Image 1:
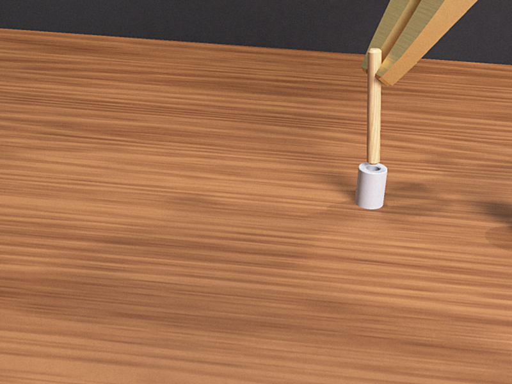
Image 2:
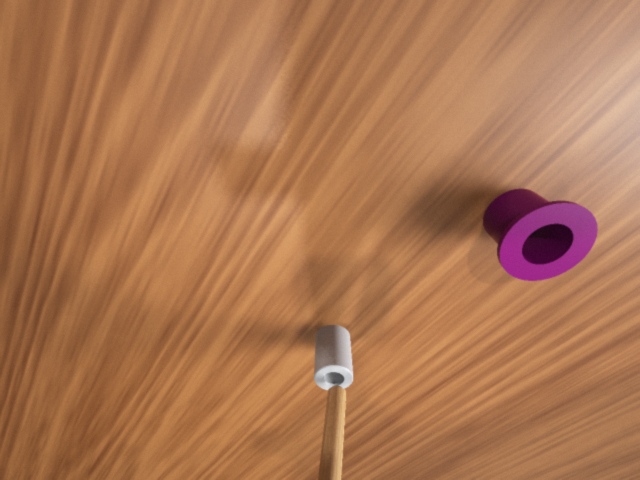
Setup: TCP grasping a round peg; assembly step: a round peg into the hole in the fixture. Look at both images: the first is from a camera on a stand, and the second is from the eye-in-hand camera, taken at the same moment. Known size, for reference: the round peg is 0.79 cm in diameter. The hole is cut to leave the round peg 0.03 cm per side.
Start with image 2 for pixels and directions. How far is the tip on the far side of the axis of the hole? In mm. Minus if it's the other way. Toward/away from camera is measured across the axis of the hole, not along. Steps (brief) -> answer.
Image 2: tip at [337, 388], hole at [333, 379]
Image 1: tip at [373, 163], hole at [372, 167]
Let g be the gap along the axis, d the offset away from image 2's camera, and s the offset to the right in image 2
s ≈ 1.6 mm
In image 2 it looks 3.9 mm out along the axis: 0.81 g + 0.58 d = 3.9
In image 1 it looks 2.5 mm out along the axis: 0.92 g - 0.25 d - 0.3 s = 2.5
Solving: g = 3.7 mm, d = 1.6 mm
=> 1.6
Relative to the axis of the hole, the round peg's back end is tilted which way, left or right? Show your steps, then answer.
Tip at [337, 388]
30 mm back along its center line: [330, 468]
If it were straight, that would be at [339, 467]
The difference has a component of 9.4 px left
At about 2.84 px/mm, that's 9.4 / 2.84 = 3.3 mm
Its back end leans asin(3.3 / 30) = 6° that way, so its tip points right
=> Left
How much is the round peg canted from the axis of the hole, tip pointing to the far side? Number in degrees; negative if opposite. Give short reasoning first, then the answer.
Tip at [337, 388]
30 mm back along its center line: [330, 468]
If it were straight, that would be at [339, 467]
The difference has a component of 1.4 px to the far side
At about 1.39 px/mm, that's 1.4 / 1.39 = 1.0 mm
Its back end leans asin(1.0 / 30) = 2° that way, so its tip points to the near side
=> -2
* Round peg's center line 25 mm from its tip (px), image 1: [373, 123]
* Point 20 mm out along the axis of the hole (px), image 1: [376, 137]
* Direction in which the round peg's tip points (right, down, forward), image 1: [0.04, 0.93, 0.36]
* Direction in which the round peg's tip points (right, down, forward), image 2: [0.13, -0.53, 0.84]
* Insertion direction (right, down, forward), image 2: [0.02, -0.51, 0.86]
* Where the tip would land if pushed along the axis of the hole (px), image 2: [337, 381]
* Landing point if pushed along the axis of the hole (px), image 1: [372, 169]
